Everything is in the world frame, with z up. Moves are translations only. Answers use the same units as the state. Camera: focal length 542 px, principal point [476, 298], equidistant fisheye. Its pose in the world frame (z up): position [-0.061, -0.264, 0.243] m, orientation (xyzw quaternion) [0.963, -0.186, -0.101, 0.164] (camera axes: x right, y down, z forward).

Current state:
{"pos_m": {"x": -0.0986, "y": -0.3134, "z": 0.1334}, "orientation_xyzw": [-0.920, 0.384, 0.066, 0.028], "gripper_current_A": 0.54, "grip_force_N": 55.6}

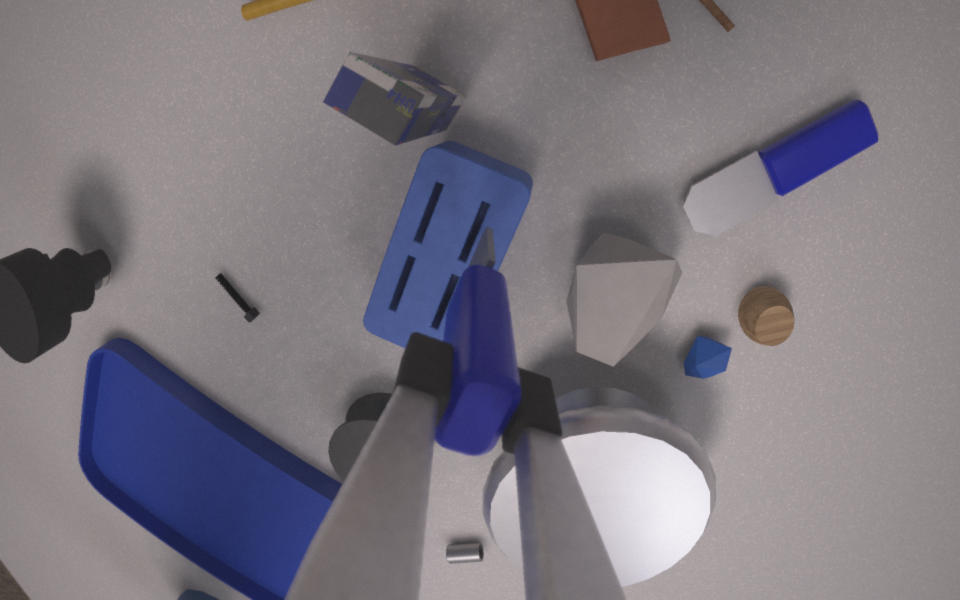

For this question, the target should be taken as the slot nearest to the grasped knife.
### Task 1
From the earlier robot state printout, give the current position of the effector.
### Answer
{"x": -0.0986, "y": -0.3134, "z": 0.1334}
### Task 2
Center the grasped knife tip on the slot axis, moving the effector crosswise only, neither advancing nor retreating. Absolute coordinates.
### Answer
{"x": -0.1003, "y": -0.3090, "z": 0.1334}
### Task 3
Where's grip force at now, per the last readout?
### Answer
55.6 N
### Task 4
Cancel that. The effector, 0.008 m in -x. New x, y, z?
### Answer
{"x": -0.1066, "y": -0.3134, "z": 0.1334}
